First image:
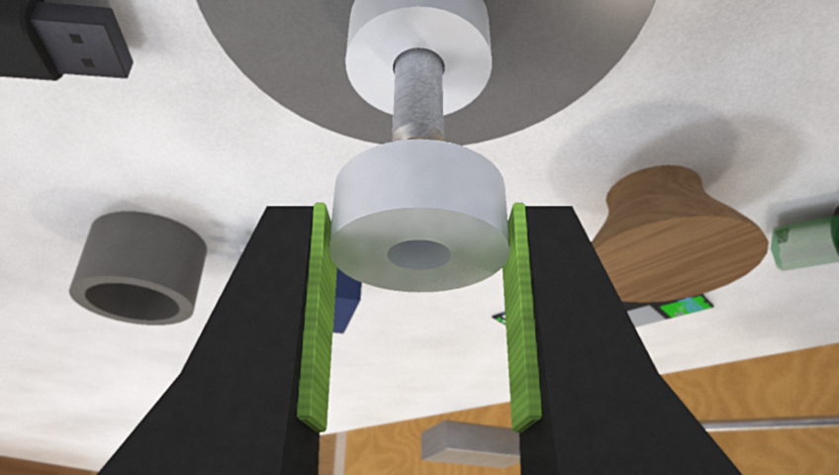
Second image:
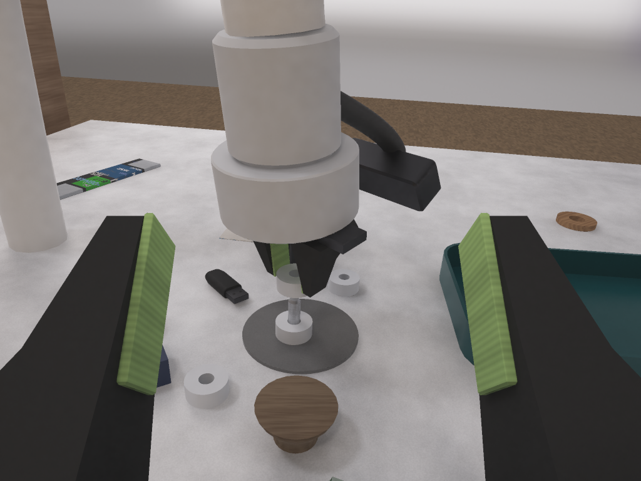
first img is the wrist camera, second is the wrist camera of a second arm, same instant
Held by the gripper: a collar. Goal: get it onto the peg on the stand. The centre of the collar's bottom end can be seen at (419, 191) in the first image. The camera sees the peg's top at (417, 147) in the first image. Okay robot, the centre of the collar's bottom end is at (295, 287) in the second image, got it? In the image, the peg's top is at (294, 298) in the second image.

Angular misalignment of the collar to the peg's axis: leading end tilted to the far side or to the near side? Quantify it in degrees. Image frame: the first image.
1.8° to the near side

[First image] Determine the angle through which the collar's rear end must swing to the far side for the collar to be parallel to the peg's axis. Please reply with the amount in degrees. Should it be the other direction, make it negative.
-1.8

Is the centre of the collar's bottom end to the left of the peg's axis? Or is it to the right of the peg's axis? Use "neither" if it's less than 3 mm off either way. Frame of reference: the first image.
neither

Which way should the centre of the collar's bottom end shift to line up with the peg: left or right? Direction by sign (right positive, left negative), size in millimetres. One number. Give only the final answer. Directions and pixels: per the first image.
0
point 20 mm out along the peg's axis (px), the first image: (416, 267)
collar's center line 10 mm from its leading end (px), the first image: (419, 254)
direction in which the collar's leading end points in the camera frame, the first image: [0.01, -0.87, 0.49]
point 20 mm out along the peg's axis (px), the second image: (295, 271)
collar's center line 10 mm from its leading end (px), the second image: (295, 273)
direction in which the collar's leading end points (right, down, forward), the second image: [-0.02, 0.88, 0.47]
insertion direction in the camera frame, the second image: [-0.04, 0.89, 0.45]
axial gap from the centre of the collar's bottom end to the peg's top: 8 mm
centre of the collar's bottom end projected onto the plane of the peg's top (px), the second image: (295, 298)
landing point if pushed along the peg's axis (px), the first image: (420, 145)

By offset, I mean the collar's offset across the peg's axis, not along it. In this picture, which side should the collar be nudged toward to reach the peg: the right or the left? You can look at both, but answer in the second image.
It should be nudged toward the left.

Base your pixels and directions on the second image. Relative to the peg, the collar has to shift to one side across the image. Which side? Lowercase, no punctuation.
left
